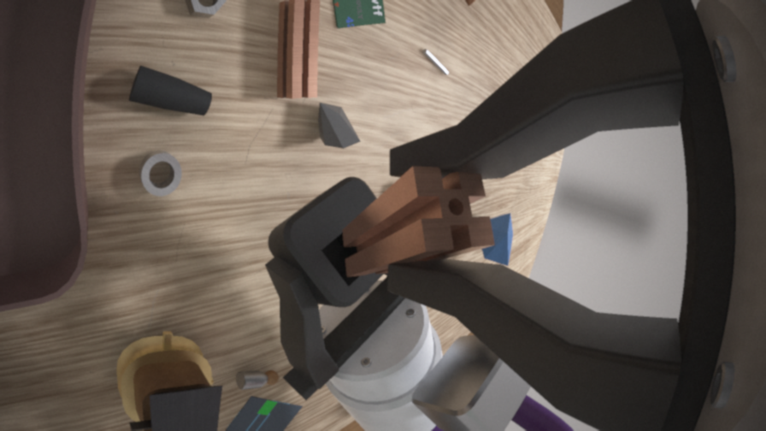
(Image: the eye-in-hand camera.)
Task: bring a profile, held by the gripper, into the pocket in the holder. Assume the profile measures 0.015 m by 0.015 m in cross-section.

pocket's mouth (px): (350, 254)
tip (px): (367, 251)
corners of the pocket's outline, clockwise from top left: (321, 250), (353, 223), (378, 258), (348, 286)
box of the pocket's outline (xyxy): [321, 223, 378, 286]
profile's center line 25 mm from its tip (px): (397, 236)
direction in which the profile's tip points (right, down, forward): [-0.32, 0.26, 0.91]
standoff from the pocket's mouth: 12 mm
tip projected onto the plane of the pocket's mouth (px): (350, 254)
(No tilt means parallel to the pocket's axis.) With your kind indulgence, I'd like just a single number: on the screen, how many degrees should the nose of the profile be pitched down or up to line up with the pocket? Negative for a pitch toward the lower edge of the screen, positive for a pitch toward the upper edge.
+5°
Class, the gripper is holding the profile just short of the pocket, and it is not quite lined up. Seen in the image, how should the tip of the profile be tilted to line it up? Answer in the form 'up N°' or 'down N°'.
up 5°
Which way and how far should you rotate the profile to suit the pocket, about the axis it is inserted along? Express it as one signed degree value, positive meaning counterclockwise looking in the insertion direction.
+35°
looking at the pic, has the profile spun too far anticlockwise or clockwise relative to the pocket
clockwise
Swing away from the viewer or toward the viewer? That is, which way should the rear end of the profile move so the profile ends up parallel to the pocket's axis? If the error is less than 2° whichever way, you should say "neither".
away
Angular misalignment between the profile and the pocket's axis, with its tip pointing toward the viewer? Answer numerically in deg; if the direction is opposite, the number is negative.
-11
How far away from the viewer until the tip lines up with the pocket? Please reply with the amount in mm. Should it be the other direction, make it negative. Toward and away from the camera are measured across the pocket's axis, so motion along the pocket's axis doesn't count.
0
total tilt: 12°
